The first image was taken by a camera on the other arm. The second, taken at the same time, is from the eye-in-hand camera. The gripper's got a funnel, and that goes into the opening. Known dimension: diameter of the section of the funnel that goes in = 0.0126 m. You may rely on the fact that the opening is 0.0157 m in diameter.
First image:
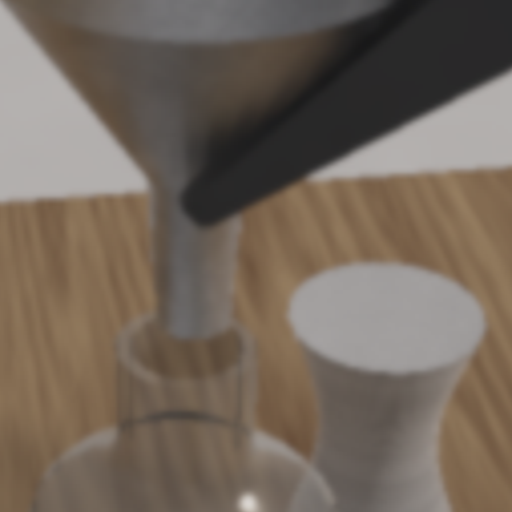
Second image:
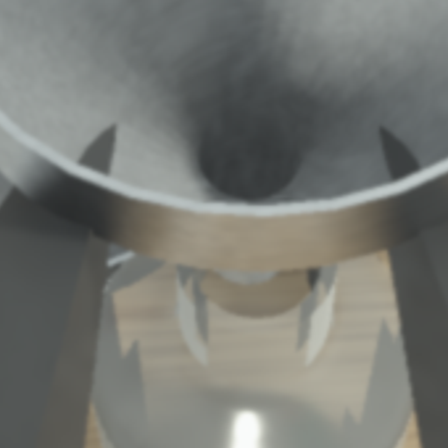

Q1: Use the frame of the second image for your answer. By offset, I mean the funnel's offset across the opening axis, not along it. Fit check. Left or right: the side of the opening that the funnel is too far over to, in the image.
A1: Left
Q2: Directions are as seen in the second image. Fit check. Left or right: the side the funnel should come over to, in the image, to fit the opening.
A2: Right
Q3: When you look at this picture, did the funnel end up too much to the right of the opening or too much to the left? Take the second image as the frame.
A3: left
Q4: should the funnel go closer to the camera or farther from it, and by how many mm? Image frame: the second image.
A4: farther from the camera, 0.8 mm
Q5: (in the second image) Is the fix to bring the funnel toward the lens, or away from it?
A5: Away from the lens, 0.8 mm.
